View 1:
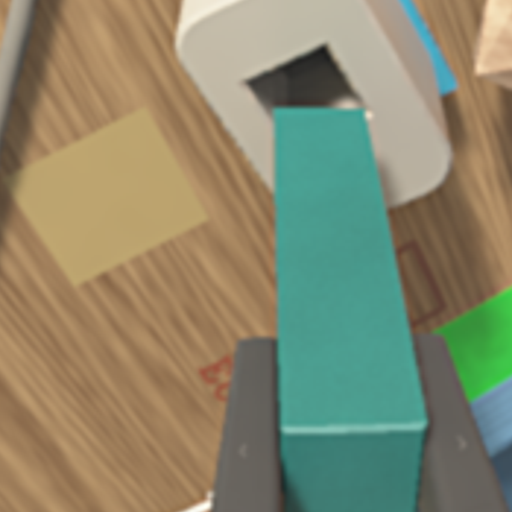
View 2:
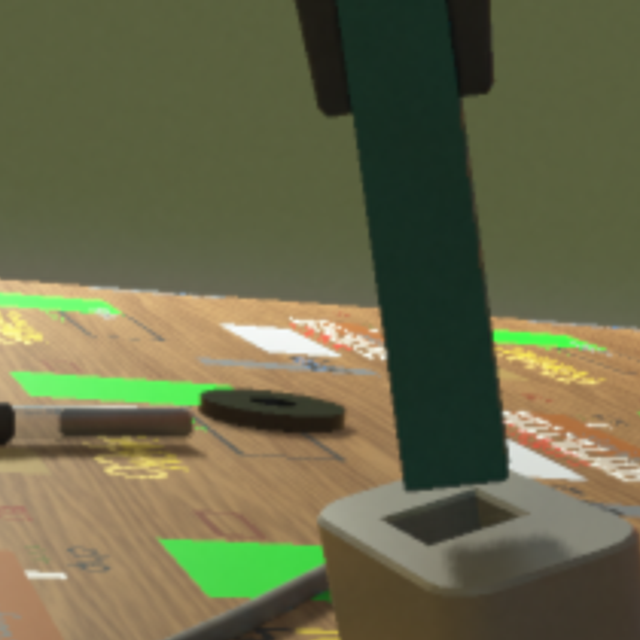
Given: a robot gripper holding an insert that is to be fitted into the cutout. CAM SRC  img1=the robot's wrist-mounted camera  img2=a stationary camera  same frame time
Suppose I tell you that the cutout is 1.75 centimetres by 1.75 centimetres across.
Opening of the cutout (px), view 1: (306, 99)
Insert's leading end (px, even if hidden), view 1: (318, 147)
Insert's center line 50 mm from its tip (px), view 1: (334, 303)
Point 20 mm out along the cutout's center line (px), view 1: (307, 162)
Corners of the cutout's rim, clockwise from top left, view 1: (244, 84), (325, 47), (367, 114), (288, 149)
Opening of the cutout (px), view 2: (453, 516)
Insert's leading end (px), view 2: (458, 478)
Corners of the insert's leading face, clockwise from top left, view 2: (414, 475), (507, 464), (505, 481), (407, 492)
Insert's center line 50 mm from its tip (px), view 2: (418, 180)
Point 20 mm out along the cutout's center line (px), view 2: (434, 405)
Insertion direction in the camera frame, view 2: [0.20, 0.95, 0.24]
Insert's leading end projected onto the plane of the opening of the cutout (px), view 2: (466, 525)
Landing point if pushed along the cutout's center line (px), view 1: (317, 122)

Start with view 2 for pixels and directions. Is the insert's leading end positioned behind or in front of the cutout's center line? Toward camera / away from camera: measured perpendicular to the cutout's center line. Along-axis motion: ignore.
In front

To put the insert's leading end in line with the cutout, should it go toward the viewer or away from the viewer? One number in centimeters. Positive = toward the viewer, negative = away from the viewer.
-0.5

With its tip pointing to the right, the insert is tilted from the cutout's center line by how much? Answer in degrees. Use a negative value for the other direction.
-2

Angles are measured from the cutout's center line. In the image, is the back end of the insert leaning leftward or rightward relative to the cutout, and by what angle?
Rightward, 2°

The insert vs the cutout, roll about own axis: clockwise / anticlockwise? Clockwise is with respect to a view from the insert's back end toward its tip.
Clockwise

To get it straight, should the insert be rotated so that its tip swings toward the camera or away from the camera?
Away from the camera

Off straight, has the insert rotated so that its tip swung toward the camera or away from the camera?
Toward the camera

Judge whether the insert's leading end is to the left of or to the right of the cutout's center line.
Right

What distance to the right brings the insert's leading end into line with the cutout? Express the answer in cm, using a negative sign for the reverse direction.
-0.2
